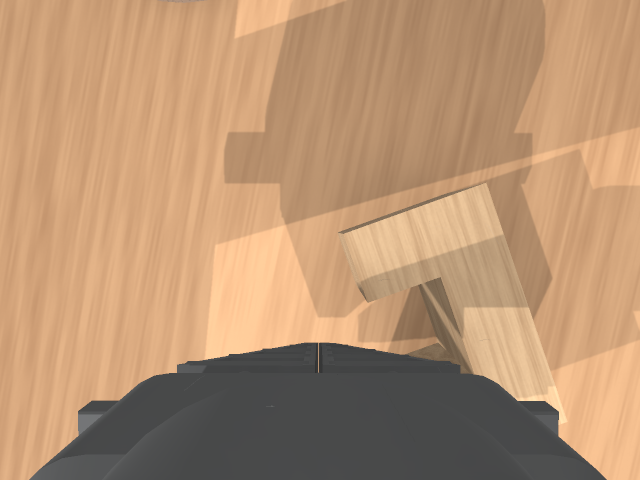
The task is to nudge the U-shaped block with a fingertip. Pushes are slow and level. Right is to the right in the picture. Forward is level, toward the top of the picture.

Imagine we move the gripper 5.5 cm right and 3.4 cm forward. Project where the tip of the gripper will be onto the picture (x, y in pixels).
(467, 265)

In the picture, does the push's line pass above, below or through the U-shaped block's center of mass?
Above it

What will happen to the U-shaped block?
It slides, and turns clockwise by about 20° (seen from above).

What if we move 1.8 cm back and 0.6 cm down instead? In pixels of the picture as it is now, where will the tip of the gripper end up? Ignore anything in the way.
(318, 396)
